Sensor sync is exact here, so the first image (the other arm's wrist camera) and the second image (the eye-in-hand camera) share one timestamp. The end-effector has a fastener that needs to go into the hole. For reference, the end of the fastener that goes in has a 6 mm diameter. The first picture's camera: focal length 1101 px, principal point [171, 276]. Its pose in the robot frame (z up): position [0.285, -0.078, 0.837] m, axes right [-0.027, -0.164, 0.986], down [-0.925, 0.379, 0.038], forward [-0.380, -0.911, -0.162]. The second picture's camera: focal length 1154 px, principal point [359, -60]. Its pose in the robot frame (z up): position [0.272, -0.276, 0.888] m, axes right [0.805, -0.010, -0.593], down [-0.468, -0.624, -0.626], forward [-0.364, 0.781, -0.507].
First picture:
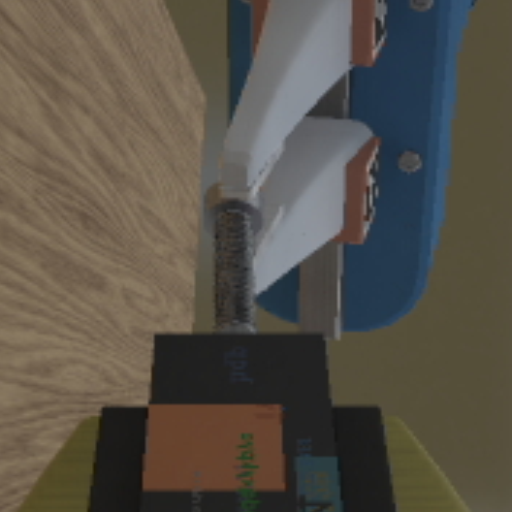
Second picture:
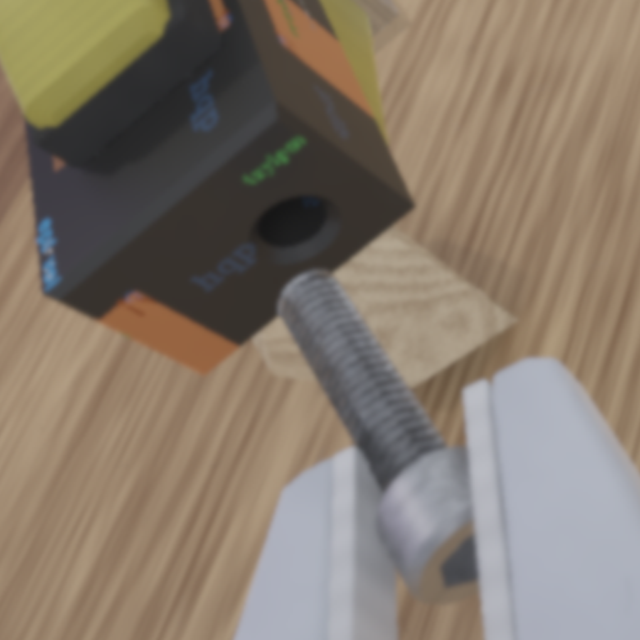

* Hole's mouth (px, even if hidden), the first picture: [224, 376]
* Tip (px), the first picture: [234, 336]
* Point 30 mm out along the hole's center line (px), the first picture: [225, 243]
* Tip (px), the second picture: [308, 296]
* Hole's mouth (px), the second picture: [295, 230]
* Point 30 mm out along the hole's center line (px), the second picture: [399, 534]
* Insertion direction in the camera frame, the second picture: [-0.30, -0.53, 0.79]
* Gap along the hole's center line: 8 mm
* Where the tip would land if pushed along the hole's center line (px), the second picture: [284, 225]
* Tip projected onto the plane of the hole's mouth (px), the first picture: [235, 377]
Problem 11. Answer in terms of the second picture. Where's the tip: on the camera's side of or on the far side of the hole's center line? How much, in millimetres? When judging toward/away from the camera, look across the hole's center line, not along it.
Camera's side, 1 mm
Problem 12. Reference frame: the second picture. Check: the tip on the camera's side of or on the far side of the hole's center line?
Camera's side
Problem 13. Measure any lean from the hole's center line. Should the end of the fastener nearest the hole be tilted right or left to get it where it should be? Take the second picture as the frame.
right
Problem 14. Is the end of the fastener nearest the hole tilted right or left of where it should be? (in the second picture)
left
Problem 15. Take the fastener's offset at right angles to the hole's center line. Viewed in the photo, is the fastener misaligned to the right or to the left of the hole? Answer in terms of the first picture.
Right
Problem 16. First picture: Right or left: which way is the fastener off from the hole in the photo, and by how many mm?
Right, 1 mm
